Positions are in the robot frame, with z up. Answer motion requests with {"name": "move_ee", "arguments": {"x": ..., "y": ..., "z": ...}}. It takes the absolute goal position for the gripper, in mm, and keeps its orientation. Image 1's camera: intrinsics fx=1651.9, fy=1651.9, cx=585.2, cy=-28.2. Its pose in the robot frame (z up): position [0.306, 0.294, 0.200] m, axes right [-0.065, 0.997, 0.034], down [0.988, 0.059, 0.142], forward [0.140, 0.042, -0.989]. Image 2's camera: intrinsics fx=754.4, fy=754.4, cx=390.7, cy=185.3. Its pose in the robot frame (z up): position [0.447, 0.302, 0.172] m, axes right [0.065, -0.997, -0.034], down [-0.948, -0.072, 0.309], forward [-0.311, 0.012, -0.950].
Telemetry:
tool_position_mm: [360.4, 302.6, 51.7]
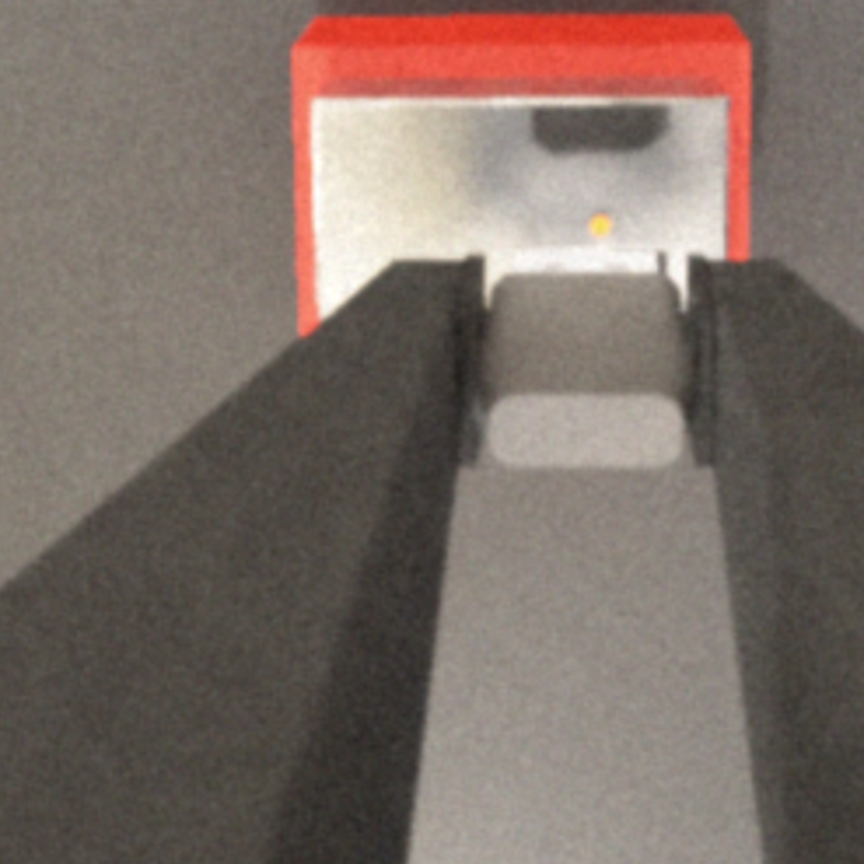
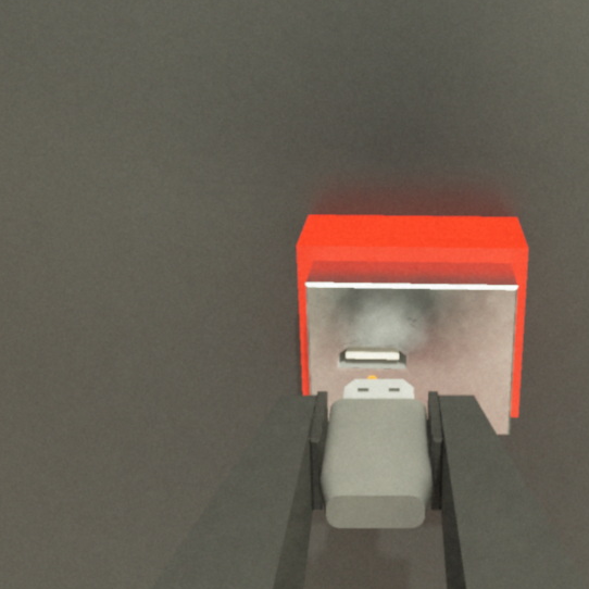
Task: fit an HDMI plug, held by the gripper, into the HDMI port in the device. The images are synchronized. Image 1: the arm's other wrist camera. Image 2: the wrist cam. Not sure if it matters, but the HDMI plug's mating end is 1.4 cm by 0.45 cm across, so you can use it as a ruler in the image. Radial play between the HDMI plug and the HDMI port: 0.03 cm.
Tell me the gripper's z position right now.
51.7

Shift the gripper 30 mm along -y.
{"name": "move_ee", "arguments": {"x": 360.4, "y": 272.6, "z": 51.7}}
